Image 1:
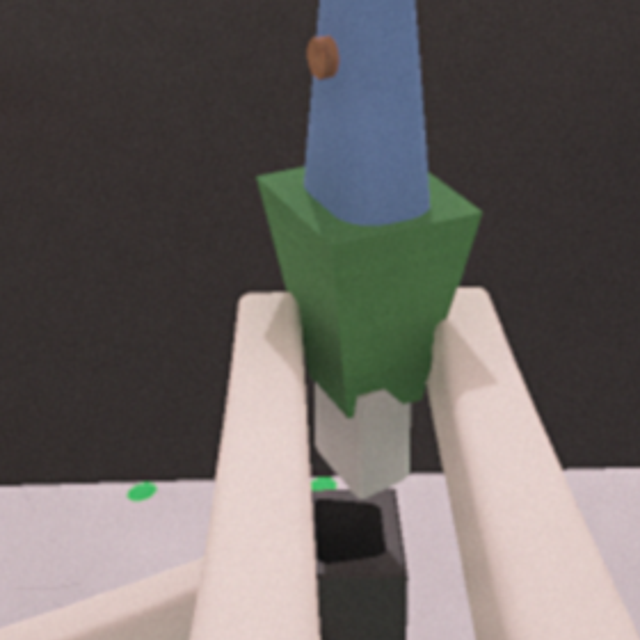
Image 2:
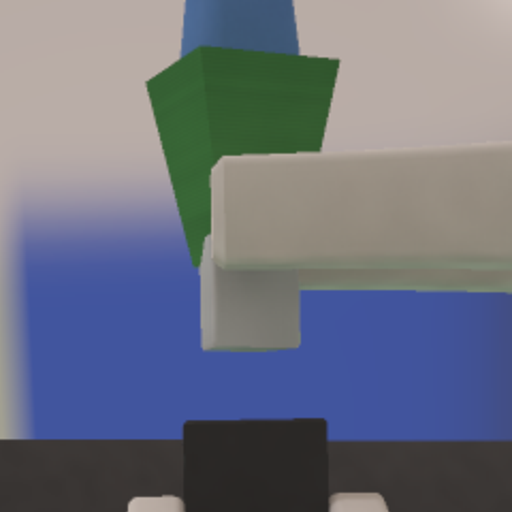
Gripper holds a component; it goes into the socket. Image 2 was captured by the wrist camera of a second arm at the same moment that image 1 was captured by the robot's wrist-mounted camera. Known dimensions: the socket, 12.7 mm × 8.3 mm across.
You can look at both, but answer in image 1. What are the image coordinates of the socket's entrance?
(349, 529)
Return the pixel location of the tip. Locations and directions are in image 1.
(364, 465)
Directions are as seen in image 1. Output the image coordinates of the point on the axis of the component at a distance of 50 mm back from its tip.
(366, 53)
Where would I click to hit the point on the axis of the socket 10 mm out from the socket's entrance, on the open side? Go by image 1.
(349, 459)
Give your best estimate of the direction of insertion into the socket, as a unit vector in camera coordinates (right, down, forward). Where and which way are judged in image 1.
[0.04, 0.89, 0.46]
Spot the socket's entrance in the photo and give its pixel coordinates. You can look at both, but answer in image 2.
(252, 420)
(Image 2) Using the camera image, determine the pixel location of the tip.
(246, 349)
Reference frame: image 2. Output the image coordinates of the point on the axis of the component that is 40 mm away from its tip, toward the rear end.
(239, 27)
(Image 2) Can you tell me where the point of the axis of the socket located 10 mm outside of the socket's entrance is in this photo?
(250, 338)
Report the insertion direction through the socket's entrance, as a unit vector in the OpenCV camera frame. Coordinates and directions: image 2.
[0.02, 1.00, -0.02]
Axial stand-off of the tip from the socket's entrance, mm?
8.8 mm
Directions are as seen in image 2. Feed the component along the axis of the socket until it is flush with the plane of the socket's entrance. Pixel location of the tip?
(247, 420)
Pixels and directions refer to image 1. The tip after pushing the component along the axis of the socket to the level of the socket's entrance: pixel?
(363, 527)
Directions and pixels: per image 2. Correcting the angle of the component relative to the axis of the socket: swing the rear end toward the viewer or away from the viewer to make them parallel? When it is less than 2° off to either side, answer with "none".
none
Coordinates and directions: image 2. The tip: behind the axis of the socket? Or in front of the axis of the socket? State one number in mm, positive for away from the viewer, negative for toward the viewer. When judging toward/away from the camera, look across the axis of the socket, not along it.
1.7
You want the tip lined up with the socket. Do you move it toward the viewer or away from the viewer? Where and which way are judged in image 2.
toward
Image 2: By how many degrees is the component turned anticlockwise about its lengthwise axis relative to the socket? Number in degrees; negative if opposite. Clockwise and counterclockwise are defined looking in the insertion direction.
23
